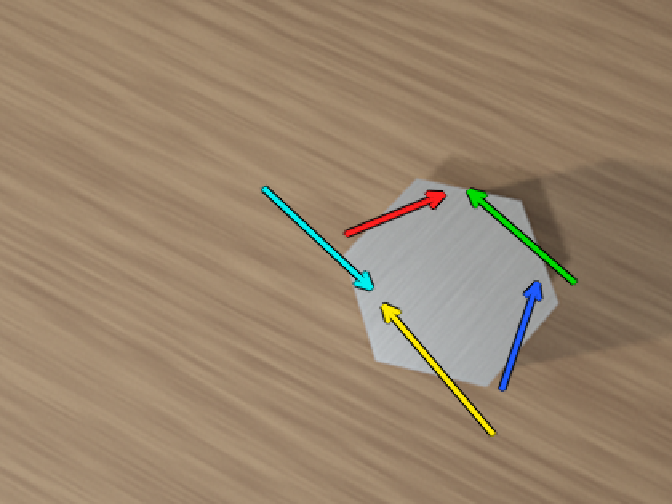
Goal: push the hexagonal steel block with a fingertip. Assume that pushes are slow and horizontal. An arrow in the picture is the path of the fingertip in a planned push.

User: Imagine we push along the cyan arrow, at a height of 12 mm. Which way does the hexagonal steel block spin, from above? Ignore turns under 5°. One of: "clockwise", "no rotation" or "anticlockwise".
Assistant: anticlockwise
